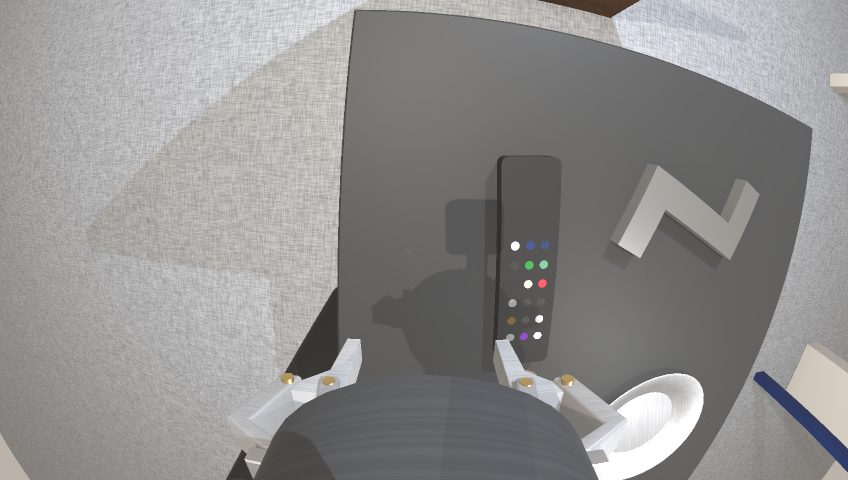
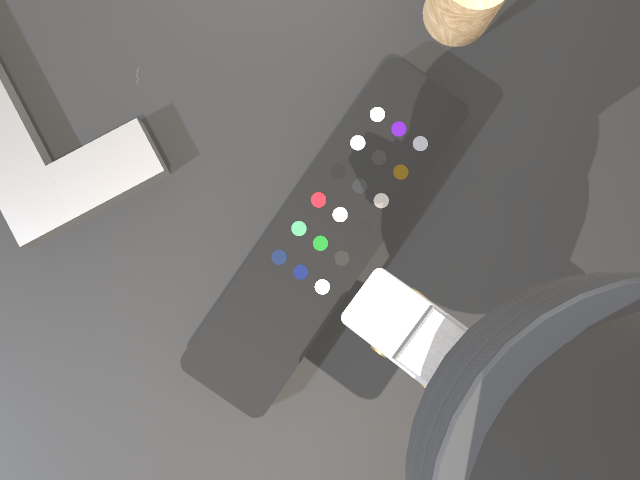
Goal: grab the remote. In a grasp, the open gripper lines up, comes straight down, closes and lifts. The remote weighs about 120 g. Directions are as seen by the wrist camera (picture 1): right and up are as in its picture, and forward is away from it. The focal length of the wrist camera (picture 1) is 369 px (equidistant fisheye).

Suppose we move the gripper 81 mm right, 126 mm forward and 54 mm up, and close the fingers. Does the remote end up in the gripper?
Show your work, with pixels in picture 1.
Open fingertips: [495, 230] and [564, 231]
Their height above the table: 15 mm
Way in: clear.
The fingers overlap it by 3 mm from their tips.
Width at the pads: 46 mm
Once gripped, the pads press on it head-on.
Weight: about 120 g
Center of mass: [526, 266], 30 mm horizontally from the middle of where it's gripped
The pads can hold that.
Answer: Yes
